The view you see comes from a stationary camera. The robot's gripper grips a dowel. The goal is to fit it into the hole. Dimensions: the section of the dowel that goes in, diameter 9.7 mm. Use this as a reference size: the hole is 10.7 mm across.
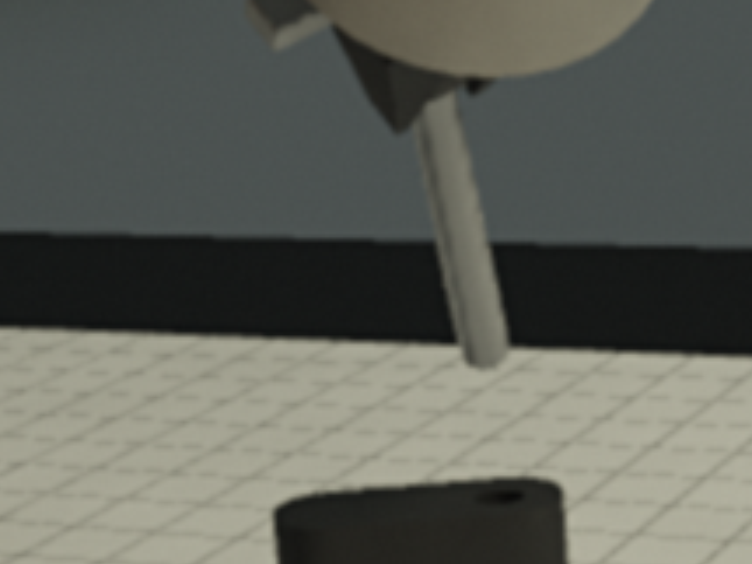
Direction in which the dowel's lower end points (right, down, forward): [0.17, 0.83, 0.53]
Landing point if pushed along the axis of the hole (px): x=497, y=501
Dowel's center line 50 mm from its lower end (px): x=443, y=150
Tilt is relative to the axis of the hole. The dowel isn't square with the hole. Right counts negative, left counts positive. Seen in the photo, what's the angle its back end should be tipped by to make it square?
-6°
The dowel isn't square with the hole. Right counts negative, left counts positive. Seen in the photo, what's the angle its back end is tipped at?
6°
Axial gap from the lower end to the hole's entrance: 29.8 mm
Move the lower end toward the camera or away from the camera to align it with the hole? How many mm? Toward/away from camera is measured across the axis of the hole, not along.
Unclear from this view: somewhere between 3.0 mm toward and 8.0 mm away. I'd look again from closer, or from another side.
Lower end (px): x=487, y=360
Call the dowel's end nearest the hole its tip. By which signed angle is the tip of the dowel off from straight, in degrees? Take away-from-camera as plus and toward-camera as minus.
+21°
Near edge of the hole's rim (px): x=500, y=504
